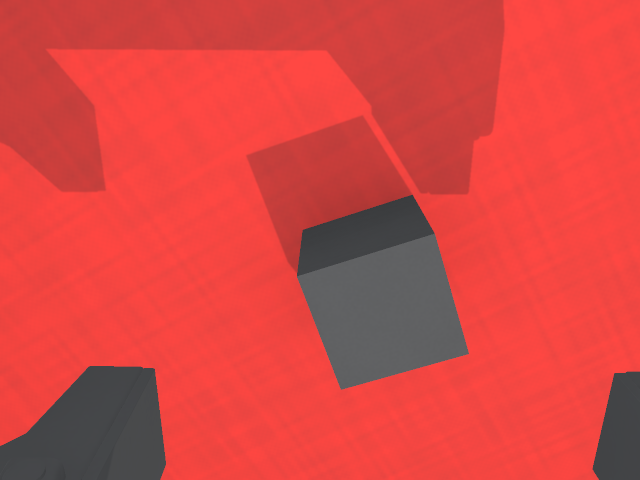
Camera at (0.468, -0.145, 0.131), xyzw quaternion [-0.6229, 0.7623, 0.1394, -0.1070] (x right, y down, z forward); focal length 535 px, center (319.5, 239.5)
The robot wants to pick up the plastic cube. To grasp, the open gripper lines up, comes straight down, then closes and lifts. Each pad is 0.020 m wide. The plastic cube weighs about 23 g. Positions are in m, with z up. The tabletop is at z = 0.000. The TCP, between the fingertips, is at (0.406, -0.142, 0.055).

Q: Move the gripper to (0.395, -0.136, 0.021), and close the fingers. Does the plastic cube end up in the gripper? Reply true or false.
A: true
